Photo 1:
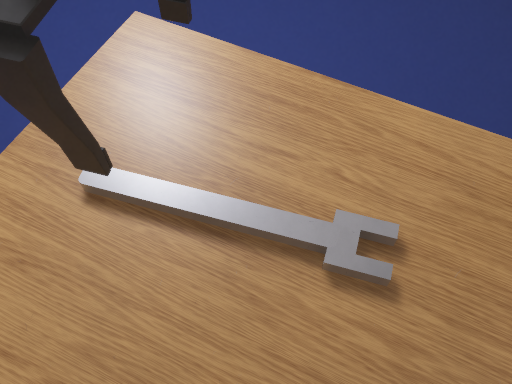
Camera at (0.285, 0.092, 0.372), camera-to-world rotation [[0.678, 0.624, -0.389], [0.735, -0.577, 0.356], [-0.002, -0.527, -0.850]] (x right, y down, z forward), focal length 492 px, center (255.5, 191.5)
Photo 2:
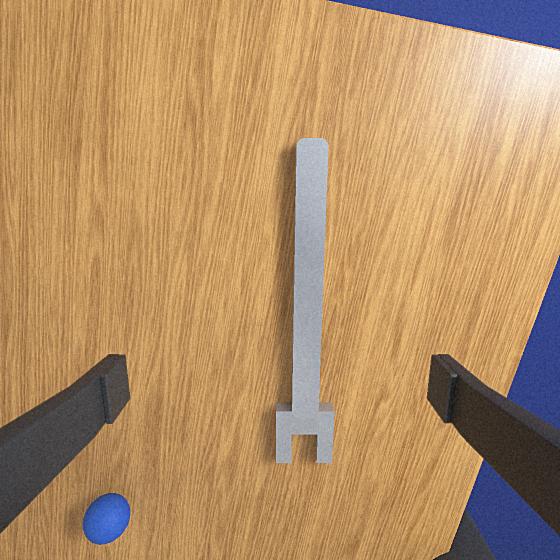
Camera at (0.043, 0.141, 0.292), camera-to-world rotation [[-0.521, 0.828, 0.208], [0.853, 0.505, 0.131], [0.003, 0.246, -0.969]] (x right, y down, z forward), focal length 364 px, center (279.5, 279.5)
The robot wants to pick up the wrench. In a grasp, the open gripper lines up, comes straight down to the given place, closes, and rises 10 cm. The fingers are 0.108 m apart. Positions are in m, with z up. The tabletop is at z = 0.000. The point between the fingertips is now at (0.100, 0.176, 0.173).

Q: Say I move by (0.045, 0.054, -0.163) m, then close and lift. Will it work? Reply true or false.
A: true

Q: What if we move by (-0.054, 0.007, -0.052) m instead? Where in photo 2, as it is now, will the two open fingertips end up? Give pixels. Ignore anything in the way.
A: (237, 238) and (467, 238)

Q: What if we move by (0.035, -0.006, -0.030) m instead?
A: (110, 396) and (346, 396)
